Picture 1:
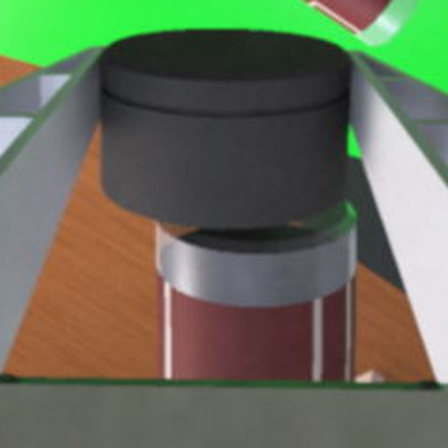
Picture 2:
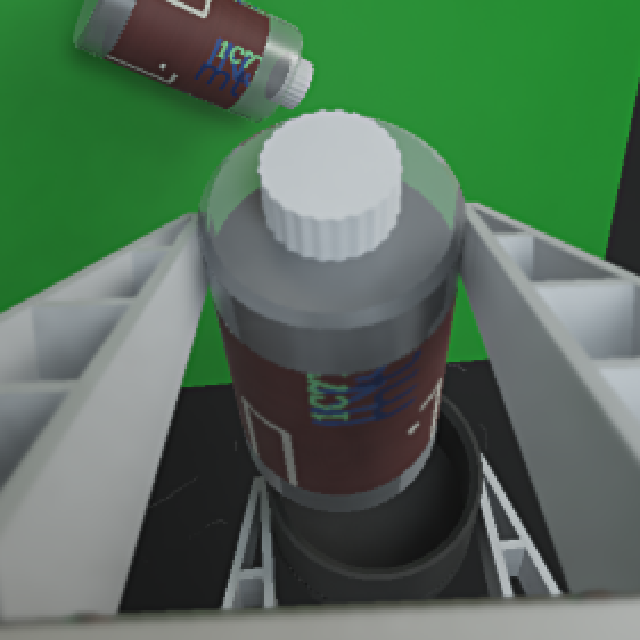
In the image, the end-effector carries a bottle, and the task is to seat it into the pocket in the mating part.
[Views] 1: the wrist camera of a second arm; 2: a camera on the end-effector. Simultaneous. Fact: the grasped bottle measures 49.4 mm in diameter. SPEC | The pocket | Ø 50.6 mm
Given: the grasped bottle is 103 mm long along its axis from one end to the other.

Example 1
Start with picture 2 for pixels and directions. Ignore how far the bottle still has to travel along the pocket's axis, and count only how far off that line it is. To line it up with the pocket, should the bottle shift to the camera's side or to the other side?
the camera's side
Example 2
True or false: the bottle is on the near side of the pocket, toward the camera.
False
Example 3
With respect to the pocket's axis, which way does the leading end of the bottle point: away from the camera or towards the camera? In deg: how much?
3° away
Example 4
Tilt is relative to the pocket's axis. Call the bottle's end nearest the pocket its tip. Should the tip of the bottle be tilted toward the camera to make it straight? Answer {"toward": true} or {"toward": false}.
{"toward": true}
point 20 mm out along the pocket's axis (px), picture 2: (376, 431)
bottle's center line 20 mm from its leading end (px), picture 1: (255, 283)
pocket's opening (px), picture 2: (374, 466)
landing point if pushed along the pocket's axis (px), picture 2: (340, 437)
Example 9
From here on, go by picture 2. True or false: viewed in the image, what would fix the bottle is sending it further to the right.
True
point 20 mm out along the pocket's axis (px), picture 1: (222, 258)
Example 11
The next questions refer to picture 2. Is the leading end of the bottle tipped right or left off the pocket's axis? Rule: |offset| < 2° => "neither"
neither
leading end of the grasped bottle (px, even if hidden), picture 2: (340, 419)
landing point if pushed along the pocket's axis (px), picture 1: (256, 164)
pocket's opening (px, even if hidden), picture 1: (224, 176)
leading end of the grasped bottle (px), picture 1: (255, 204)
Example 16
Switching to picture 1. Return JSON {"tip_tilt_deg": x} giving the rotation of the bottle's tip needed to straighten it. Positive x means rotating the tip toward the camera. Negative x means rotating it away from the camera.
{"tip_tilt_deg": 3}
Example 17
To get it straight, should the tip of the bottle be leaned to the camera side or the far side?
Lean it 3° to the camera side.
